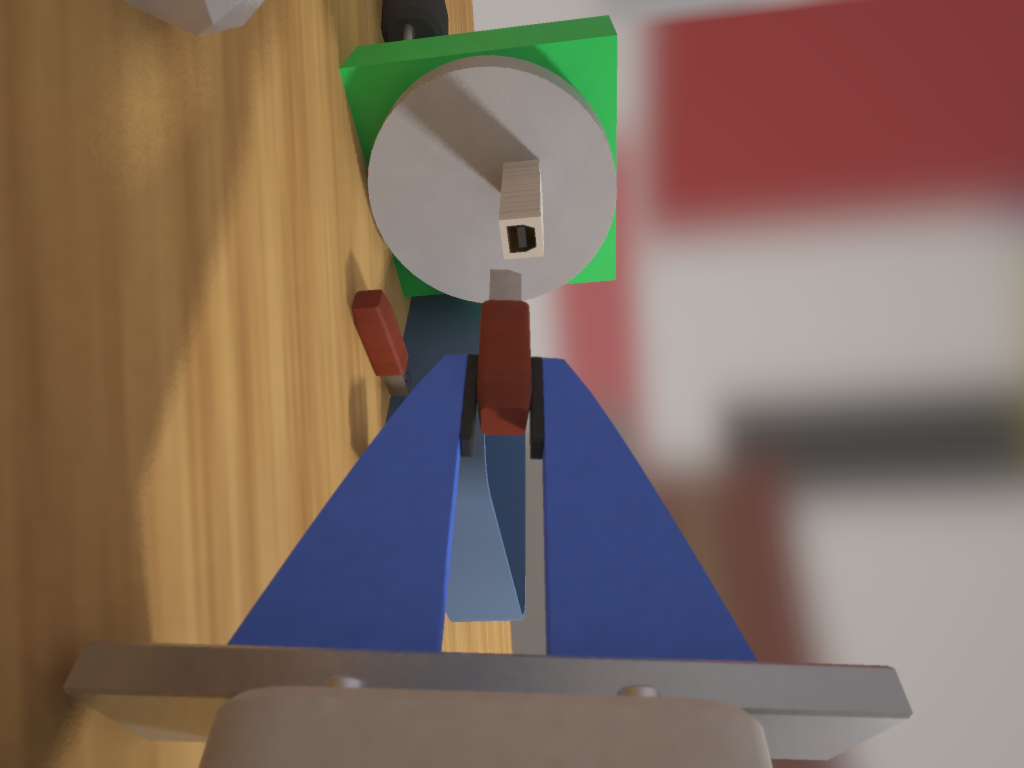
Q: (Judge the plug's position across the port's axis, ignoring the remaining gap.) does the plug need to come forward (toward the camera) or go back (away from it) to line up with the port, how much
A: back, 5.4 mm
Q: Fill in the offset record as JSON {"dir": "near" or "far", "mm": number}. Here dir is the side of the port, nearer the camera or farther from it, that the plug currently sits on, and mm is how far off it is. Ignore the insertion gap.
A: {"dir": "near", "mm": 5.4}
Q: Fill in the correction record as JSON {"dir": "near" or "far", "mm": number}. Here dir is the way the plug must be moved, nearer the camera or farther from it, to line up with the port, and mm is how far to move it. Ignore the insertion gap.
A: {"dir": "far", "mm": 5.4}
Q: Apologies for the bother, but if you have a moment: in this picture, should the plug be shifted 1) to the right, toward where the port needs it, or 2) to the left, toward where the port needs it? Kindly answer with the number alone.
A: 1
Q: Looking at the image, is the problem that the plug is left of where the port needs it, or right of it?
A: It's left of it.
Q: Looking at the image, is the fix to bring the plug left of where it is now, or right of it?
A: The fix is to bring it right.
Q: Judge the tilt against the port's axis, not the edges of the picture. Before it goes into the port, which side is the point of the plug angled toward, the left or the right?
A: It's angled toward the left.
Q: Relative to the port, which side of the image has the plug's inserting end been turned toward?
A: Left
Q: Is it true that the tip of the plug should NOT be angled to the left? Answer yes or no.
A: yes
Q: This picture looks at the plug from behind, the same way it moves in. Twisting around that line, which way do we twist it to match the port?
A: Counterclockwise.
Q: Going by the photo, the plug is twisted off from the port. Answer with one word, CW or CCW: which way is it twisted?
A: CW
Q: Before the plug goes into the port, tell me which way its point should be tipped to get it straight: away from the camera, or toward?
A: Away
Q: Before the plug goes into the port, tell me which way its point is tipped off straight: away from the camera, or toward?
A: Toward
